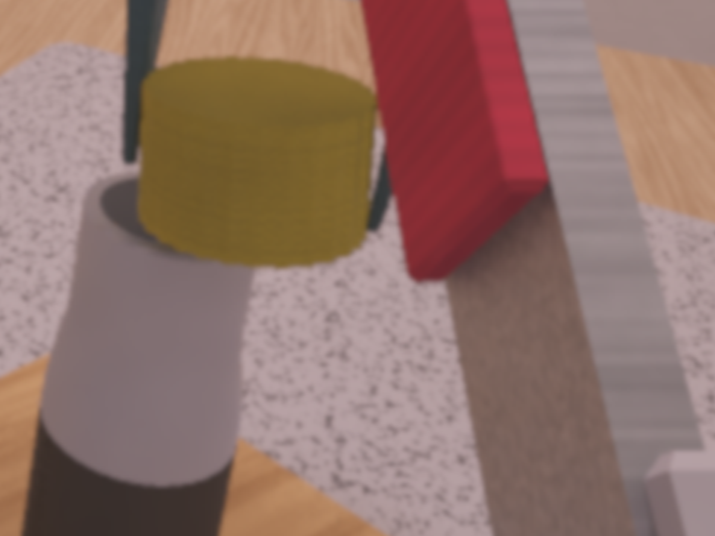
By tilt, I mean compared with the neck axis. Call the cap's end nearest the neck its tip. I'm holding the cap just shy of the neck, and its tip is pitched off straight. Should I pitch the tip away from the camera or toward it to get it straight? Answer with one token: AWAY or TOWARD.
AWAY

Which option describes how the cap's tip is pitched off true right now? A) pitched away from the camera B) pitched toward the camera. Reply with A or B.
B

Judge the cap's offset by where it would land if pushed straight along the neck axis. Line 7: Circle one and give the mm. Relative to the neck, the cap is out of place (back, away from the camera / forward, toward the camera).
Forward, toward the camera, 7.8 mm

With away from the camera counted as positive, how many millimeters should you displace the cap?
7.8 mm

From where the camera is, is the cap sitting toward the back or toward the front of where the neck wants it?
front

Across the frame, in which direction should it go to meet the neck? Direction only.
left

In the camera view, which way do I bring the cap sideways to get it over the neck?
To the left

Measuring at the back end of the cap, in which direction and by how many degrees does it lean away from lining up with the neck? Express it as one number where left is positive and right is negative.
+7°
